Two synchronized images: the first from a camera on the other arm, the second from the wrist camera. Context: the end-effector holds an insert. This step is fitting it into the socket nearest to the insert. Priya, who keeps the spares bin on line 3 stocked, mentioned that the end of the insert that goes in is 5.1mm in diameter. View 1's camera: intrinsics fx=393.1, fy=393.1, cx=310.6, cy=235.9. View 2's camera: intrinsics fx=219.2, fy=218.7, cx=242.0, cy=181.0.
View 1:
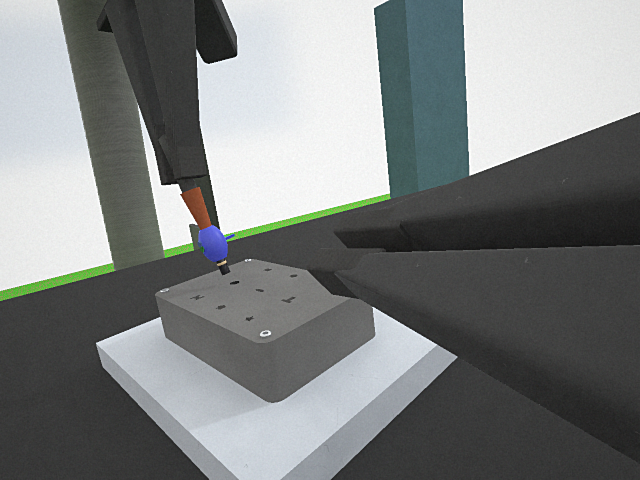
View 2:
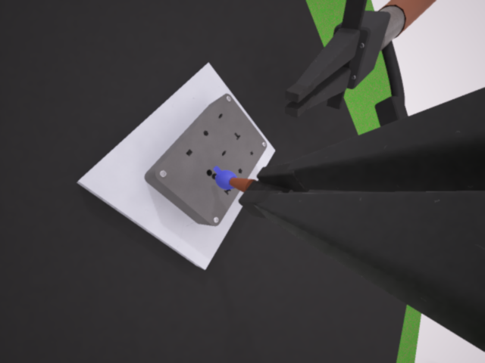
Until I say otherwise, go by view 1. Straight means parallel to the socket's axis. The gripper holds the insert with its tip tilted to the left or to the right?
The tip is tilted to the right.

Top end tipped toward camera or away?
away

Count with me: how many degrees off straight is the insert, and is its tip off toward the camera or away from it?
7.5 degrees, toward the camera.

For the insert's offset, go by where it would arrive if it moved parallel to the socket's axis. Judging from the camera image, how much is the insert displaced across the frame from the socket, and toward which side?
4 mm toward the left
